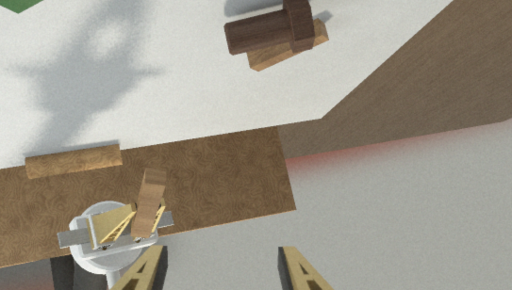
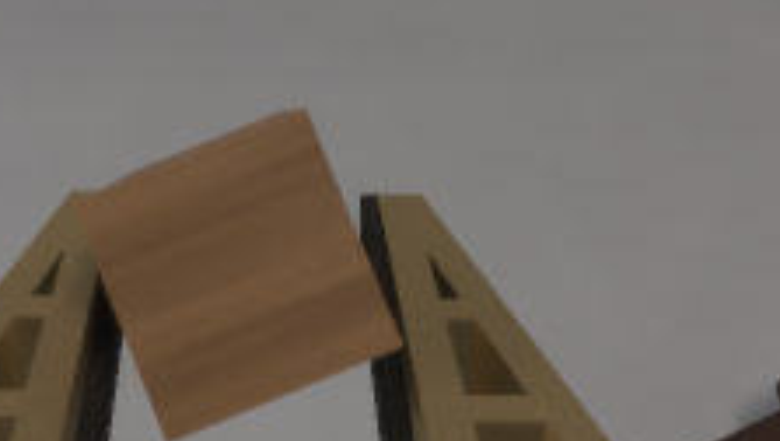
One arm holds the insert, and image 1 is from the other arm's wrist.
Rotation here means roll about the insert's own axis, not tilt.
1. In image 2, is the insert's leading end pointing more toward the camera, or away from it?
away
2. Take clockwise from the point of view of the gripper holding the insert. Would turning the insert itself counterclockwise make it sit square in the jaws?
no
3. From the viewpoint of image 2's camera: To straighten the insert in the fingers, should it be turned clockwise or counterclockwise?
clockwise
